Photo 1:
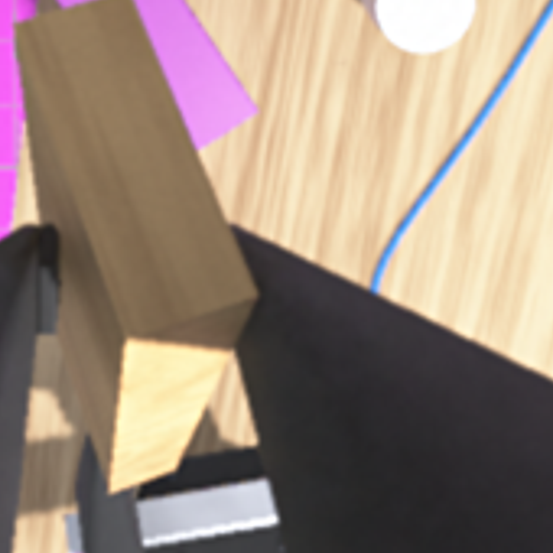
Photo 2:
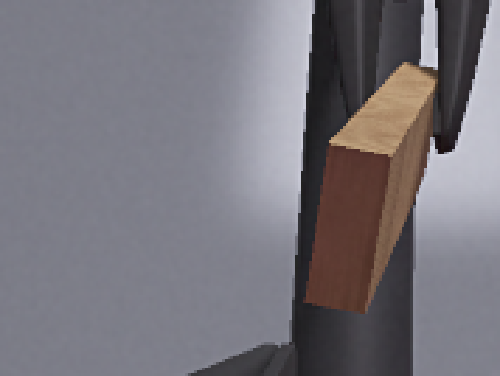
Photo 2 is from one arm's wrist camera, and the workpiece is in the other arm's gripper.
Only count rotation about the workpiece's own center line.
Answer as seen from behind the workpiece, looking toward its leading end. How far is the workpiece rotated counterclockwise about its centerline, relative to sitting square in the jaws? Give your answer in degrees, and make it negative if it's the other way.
19

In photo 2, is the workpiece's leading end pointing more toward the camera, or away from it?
toward
